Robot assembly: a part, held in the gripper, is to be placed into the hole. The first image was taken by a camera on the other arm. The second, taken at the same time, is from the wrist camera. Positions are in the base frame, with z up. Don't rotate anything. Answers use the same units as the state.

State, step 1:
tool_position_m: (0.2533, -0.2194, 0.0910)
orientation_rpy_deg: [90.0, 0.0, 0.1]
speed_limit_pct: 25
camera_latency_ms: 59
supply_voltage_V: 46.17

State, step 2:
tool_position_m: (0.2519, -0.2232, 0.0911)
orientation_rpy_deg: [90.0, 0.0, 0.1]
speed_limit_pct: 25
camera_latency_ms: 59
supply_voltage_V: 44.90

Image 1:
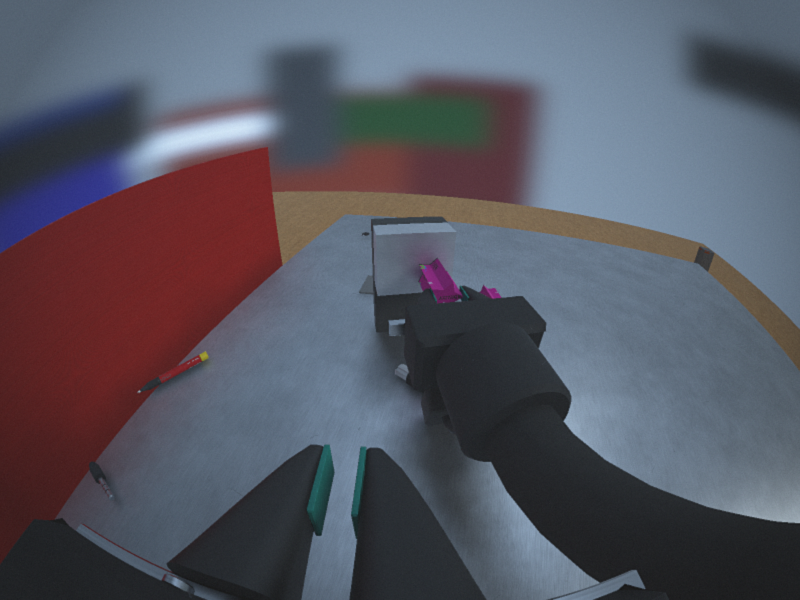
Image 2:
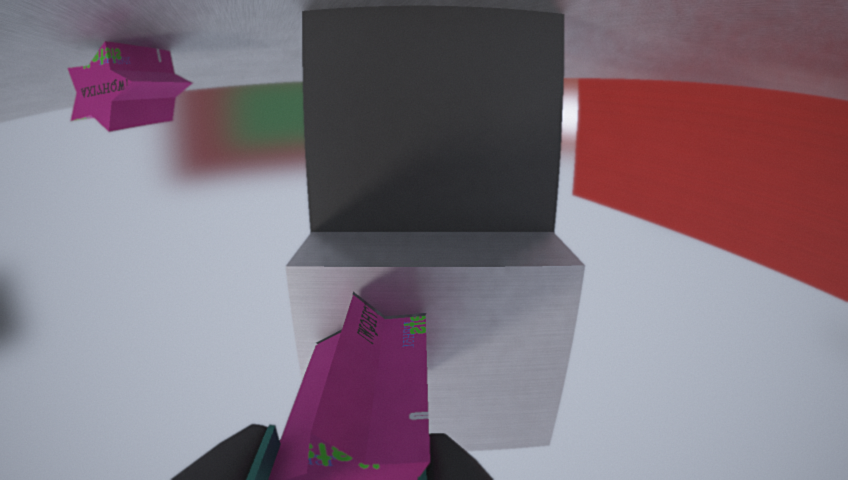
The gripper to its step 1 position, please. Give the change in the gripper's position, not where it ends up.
(0.0014, 0.0038, -0.0001)
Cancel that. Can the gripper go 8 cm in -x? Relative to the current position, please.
(-0.0800, 0.0000, 0.0000)
